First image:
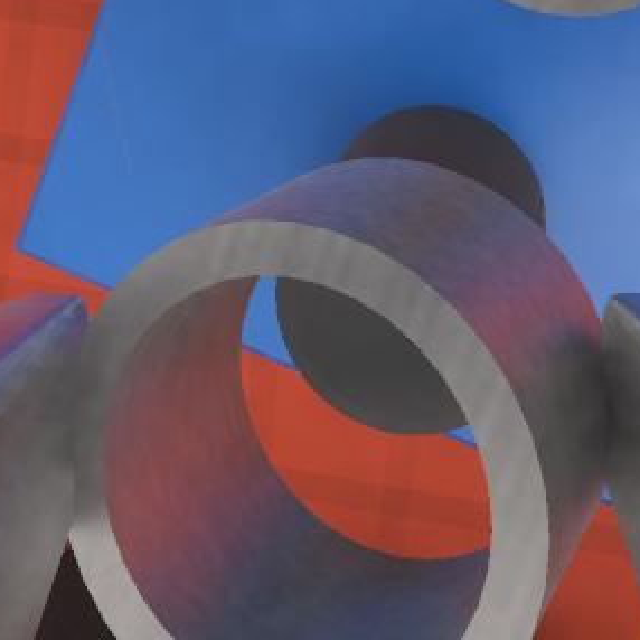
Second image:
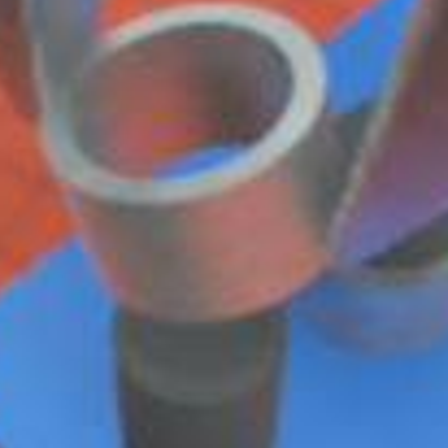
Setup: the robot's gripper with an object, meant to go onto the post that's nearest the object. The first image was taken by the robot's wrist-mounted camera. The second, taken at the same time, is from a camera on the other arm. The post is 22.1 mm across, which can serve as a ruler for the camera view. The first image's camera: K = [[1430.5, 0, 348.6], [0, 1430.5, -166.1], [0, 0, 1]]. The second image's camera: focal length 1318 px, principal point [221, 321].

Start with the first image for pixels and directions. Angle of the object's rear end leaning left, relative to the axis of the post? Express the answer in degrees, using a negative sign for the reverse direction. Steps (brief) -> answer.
Leading end at [398, 379]
10 mm back along its center line: [342, 434]
If it were straight, that would be at [381, 440]
The difference has a component of 38.9 px left
At about 16.69 px/mm, that's 38.9 / 16.69 = 2.3 mm
Its rear end leans asin(2.3 / 10) = 13° that way, so its leading end points right
=> 13
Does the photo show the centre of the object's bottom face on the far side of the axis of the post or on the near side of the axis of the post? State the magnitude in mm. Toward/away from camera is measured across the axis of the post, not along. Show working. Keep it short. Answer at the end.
The first image: leading end at [398, 379], post at [405, 308]
The second image: leading end at [216, 220], post at [199, 318]
Let g be the gap along the axis, d the offset away from the first image's camera, and s the offset to the right in the first image
s ≈ 1.0 mm
In the first image it looks 4.5 mm out along the axis: 0.32 g + 0.95 d - 0.01 s = 4.5
In the second image it looks 11.0 mm out along the axis: 0.56 g - 0.64 d - 0.53 s = 11.0
Solving: g = 18.8 mm, d = -1.6 mm
=> 1.6 mm to the near side
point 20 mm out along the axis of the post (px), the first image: [375, 405]
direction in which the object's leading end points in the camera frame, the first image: [0.37, 0.02, 0.93]
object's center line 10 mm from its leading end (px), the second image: [197, 155]
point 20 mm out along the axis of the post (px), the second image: [200, 218]
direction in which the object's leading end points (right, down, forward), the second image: [0.20, 0.63, 0.75]
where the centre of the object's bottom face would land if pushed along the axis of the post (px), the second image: [214, 314]
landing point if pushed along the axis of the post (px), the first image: [423, 292]
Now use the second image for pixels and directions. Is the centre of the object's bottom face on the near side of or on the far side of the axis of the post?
far side
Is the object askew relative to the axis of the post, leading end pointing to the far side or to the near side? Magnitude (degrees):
6° to the near side
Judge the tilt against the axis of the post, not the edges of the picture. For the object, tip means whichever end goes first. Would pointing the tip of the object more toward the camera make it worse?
Yes
